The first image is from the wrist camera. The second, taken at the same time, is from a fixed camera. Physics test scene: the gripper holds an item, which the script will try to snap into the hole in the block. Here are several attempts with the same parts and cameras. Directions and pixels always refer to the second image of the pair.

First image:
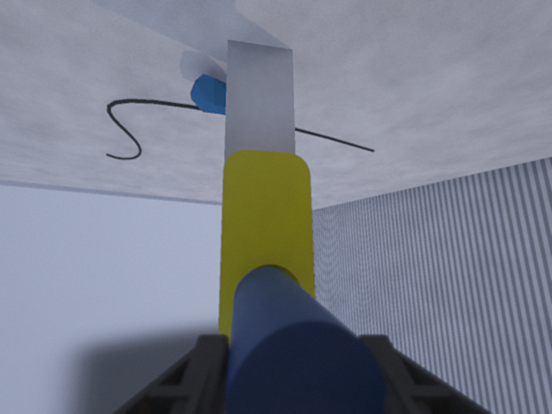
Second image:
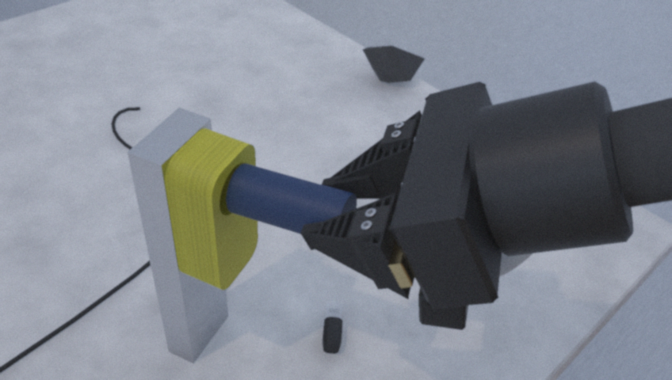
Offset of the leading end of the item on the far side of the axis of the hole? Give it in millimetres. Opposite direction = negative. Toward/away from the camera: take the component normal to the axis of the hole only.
1.7

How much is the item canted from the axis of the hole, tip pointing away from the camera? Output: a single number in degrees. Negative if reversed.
2

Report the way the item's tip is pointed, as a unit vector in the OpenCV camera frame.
[-0.92, -0.26, 0.30]

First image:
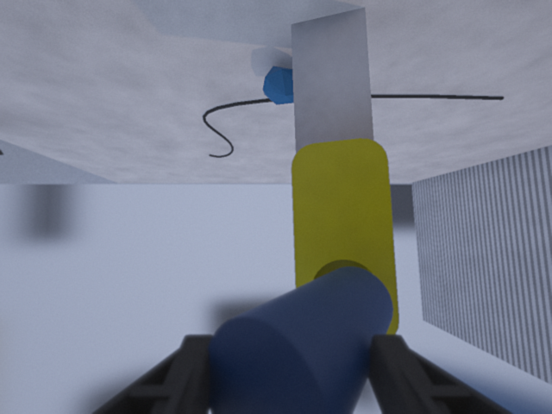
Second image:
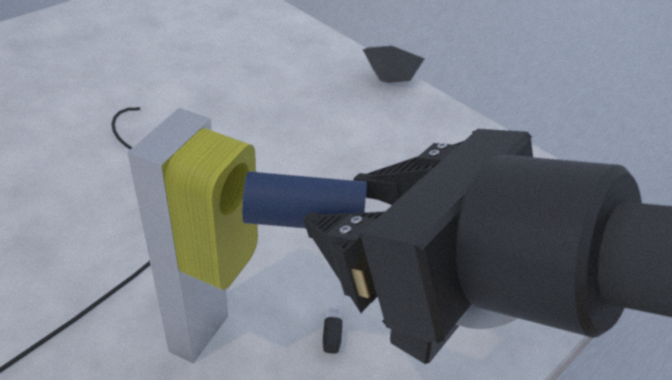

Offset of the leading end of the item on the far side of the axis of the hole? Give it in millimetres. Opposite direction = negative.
-2.1

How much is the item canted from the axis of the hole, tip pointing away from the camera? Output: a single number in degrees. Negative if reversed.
-15

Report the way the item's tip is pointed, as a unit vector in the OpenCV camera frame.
[-1.00, -0.09, -0.01]

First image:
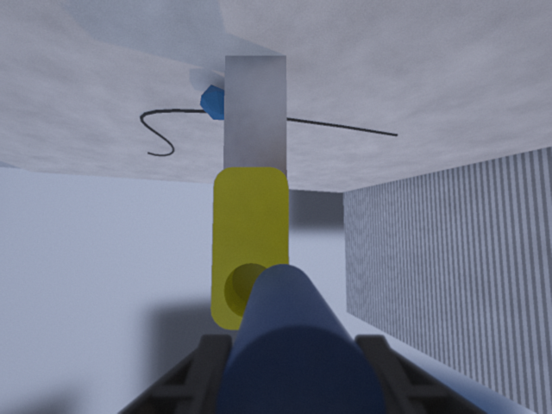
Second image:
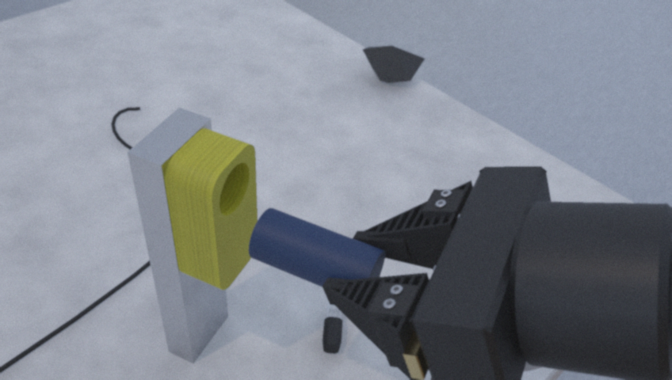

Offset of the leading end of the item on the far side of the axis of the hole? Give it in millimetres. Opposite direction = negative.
-6.9

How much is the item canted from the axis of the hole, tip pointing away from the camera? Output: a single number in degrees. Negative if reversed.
0

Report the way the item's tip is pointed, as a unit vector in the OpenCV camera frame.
[-0.90, -0.33, 0.27]
